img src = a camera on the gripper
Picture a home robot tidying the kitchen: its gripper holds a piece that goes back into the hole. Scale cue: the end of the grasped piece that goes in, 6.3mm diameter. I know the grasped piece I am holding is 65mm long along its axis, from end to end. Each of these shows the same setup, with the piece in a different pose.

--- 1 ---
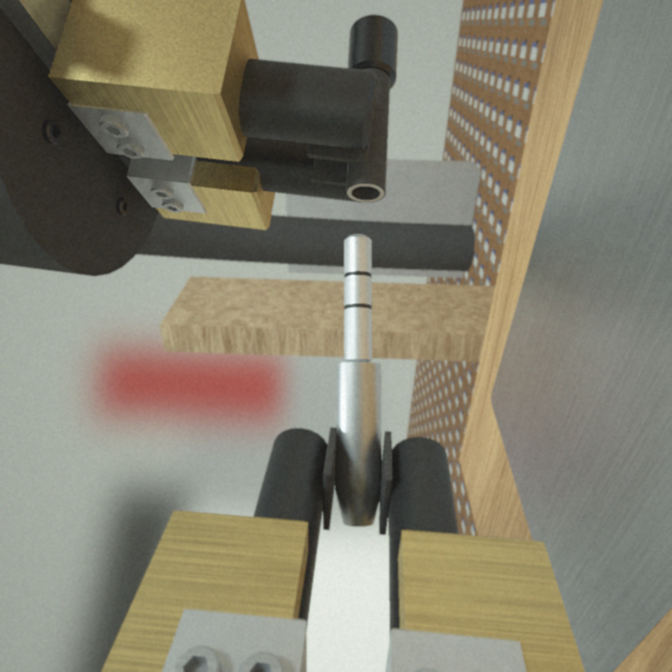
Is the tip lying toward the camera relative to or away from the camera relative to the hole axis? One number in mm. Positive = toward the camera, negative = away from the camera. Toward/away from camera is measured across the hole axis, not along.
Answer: 0
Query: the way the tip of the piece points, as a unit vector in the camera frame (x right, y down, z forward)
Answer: [0.00, -0.99, 0.14]
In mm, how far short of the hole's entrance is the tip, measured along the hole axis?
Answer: 12 mm

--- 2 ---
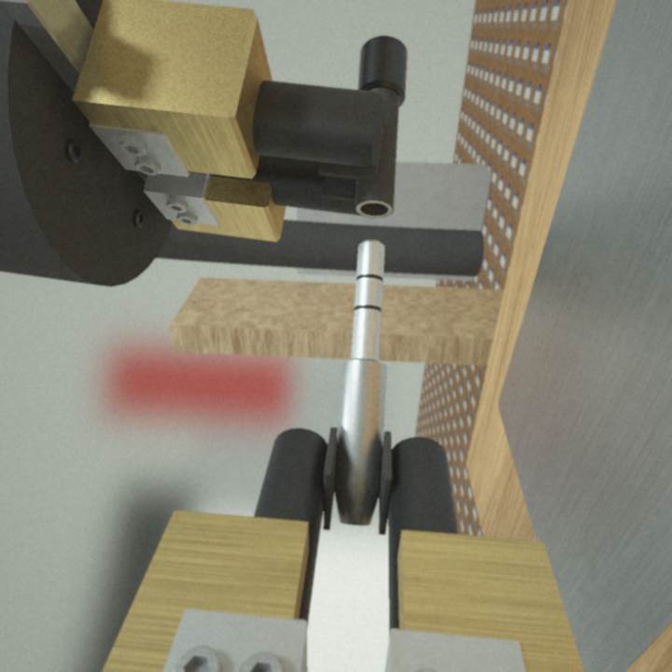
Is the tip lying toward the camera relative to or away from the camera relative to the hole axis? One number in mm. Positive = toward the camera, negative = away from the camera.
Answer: 0
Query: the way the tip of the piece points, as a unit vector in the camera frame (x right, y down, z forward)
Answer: [0.07, -0.97, 0.22]
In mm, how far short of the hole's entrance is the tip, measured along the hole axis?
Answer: 9 mm

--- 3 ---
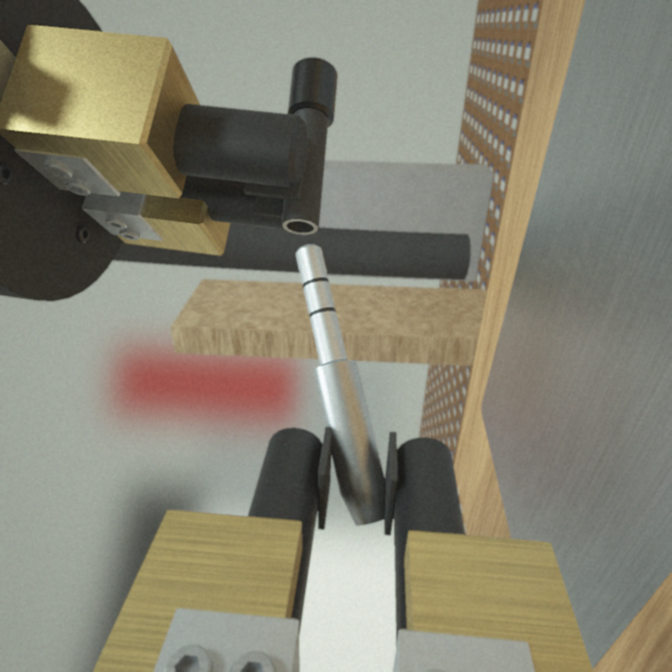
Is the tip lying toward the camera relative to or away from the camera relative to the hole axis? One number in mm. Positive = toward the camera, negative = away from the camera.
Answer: 4
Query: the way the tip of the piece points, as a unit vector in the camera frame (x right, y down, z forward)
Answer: [-0.22, -0.95, 0.22]
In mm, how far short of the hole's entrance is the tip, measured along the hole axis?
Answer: 7 mm

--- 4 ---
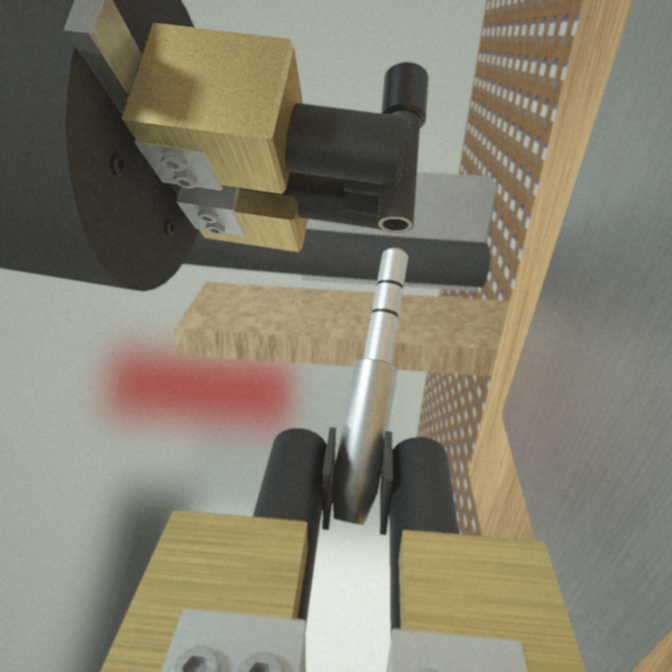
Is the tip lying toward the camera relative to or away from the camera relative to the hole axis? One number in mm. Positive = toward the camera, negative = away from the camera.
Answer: 4
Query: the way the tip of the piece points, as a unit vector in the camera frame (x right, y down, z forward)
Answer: [0.19, -0.94, 0.29]
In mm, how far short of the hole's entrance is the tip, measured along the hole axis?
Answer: 10 mm

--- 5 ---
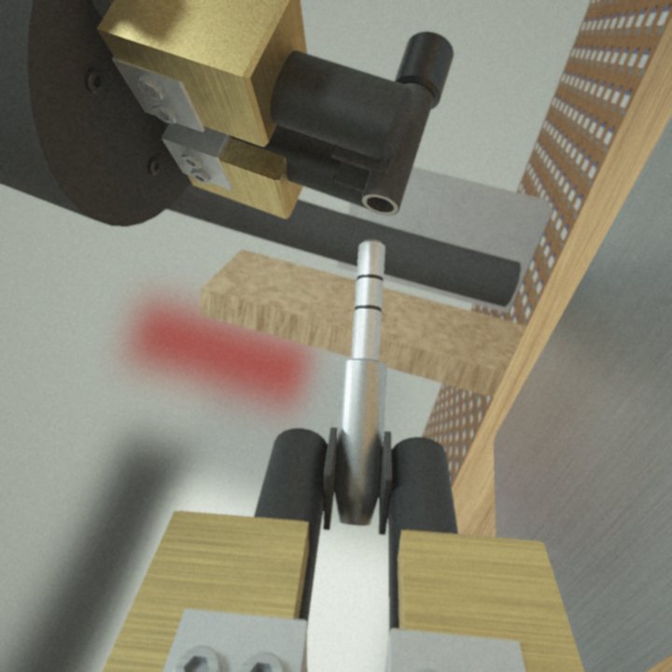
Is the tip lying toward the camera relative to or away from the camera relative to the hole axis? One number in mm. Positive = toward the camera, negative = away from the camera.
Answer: -3
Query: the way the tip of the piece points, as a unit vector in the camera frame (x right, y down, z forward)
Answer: [0.07, -0.97, 0.22]
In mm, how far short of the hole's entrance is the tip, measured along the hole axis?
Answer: 9 mm

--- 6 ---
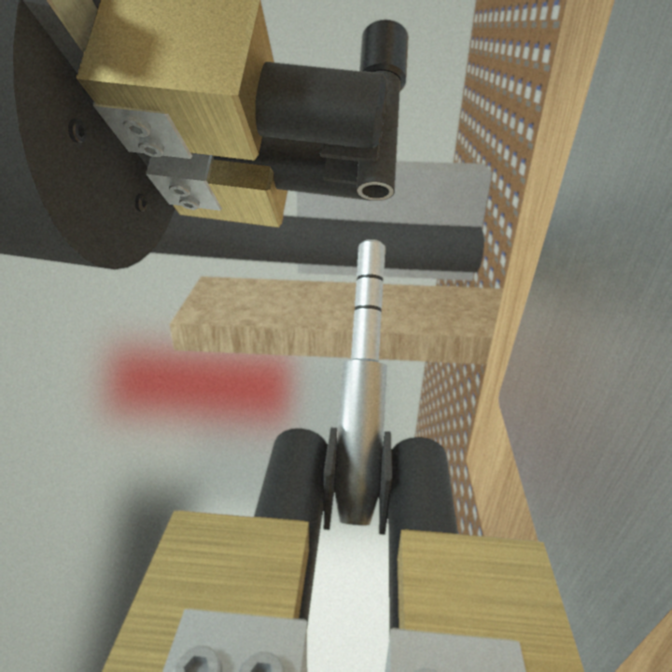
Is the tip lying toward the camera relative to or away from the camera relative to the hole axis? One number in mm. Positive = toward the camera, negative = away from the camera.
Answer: 0
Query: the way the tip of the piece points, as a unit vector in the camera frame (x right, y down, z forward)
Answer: [0.07, -0.97, 0.22]
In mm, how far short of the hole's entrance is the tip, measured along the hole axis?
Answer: 14 mm

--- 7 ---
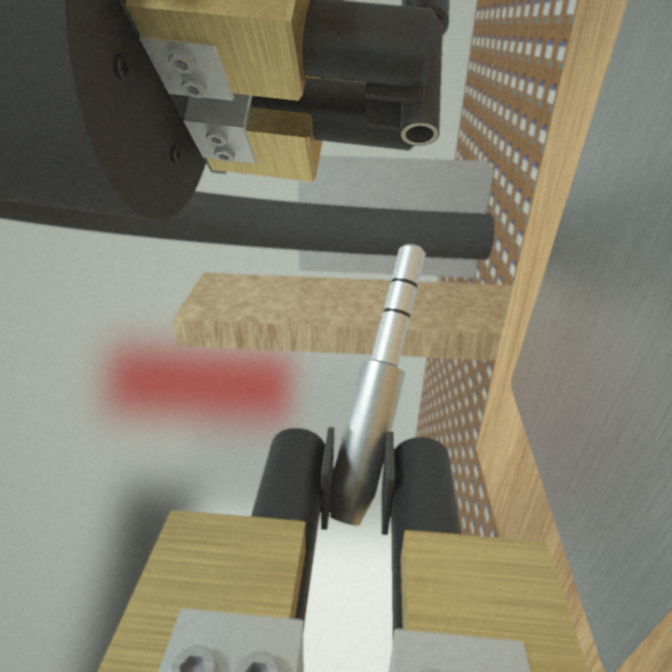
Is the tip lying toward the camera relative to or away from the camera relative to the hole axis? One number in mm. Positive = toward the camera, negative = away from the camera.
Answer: -4
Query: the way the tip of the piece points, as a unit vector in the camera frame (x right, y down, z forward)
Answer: [0.26, -0.95, 0.20]
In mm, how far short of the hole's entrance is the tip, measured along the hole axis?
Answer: 28 mm

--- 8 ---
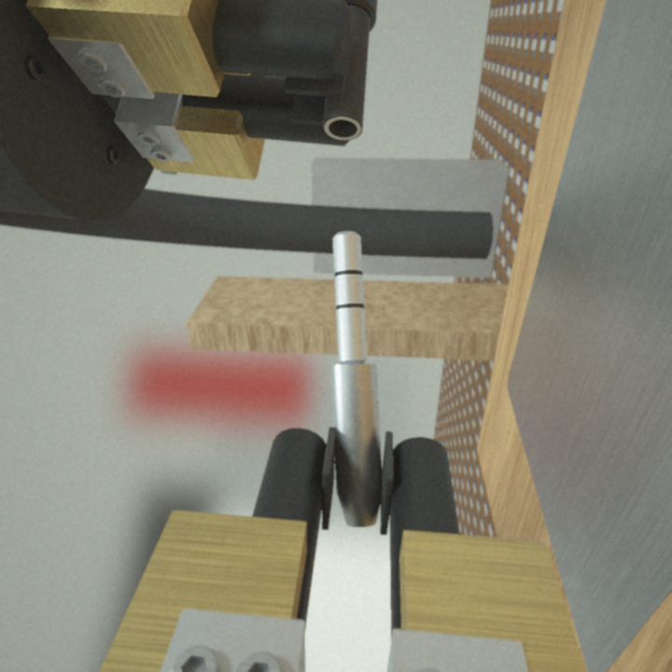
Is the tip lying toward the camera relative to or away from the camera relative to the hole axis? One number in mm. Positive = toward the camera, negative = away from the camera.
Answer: 0
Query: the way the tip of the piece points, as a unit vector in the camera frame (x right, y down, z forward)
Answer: [-0.05, -1.00, 0.08]
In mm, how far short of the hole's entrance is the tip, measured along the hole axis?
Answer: 27 mm
